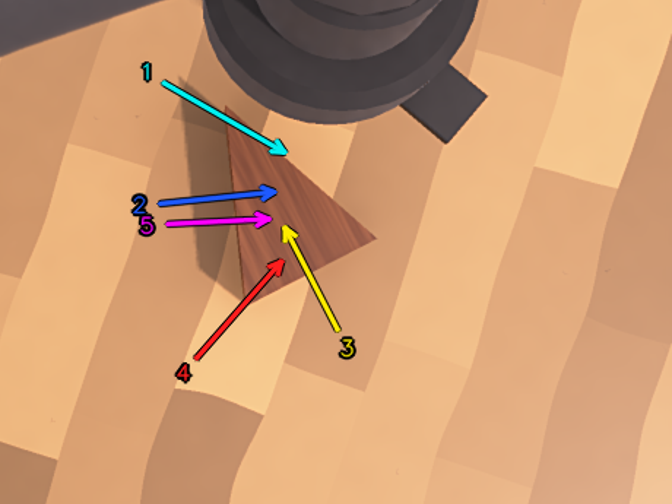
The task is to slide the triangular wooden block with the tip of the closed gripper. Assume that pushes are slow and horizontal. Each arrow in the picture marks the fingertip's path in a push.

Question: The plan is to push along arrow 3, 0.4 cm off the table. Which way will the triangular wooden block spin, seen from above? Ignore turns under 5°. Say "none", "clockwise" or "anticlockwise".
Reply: none
